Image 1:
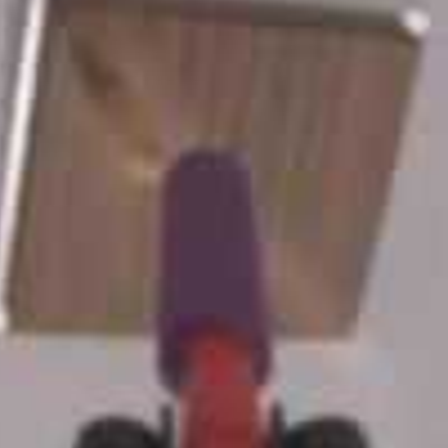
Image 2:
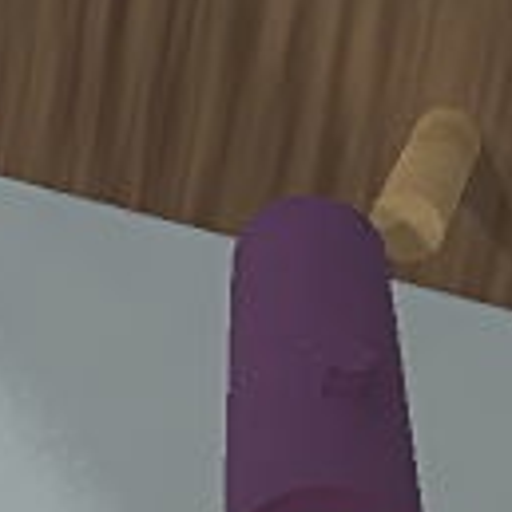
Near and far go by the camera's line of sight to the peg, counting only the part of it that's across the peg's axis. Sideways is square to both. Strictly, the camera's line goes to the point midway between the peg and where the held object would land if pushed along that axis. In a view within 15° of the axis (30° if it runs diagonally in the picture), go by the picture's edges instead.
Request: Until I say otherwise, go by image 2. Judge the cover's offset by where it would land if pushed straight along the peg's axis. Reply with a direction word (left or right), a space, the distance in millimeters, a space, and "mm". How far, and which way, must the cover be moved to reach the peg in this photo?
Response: right 5.0 mm
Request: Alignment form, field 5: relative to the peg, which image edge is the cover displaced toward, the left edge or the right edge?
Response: Left edge
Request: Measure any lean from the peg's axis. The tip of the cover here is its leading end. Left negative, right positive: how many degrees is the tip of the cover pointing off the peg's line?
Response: -13°
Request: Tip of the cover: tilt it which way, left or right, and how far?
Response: 13° to the right
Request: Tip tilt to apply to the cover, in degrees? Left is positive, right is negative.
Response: -13°
